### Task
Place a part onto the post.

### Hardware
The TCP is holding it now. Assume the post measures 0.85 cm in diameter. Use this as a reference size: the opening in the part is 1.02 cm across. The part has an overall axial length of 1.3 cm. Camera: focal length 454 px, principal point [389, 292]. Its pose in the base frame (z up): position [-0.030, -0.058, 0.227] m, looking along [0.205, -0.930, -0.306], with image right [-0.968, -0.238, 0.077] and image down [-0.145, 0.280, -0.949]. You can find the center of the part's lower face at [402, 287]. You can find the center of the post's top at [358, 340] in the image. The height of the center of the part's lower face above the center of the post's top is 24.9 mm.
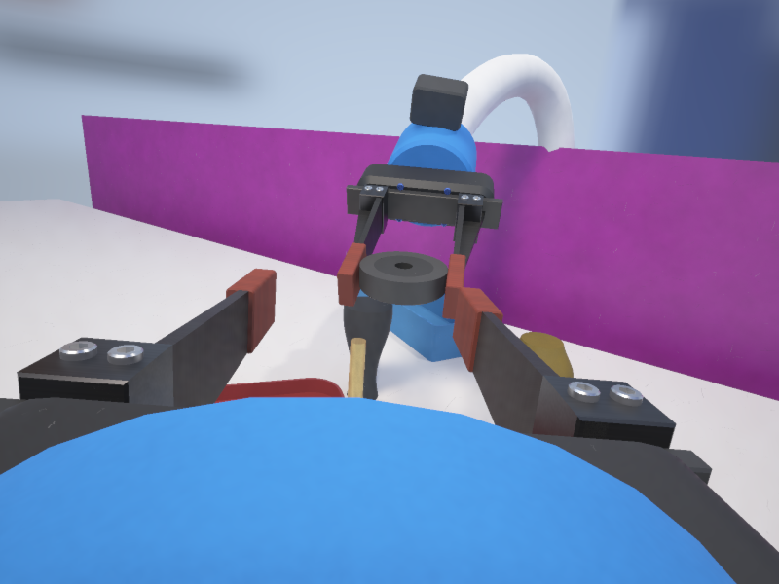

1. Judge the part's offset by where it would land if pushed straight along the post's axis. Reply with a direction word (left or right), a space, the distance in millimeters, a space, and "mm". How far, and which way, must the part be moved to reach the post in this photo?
left 22 mm
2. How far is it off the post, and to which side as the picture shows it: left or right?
22 mm to the right
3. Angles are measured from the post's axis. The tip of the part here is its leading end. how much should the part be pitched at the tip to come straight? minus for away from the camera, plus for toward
+6.0°
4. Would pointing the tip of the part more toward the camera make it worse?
No
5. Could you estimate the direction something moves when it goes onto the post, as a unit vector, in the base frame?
[0.00, 0.00, -1.00]
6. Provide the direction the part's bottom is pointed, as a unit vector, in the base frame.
[0.00, -0.11, -0.99]
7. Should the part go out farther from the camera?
No
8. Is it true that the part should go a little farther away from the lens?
No
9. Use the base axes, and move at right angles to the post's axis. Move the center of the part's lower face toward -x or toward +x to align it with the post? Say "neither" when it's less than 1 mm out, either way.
+x
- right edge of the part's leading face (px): [445, 289]
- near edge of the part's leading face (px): [402, 305]
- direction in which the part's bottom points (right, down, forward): [-0.05, 0.91, 0.40]
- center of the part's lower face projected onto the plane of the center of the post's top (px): [398, 327]
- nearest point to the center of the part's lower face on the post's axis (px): [361, 297]
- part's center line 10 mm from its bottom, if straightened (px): [403, 270]
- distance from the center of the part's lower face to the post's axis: 32 mm
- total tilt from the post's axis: 6.1°
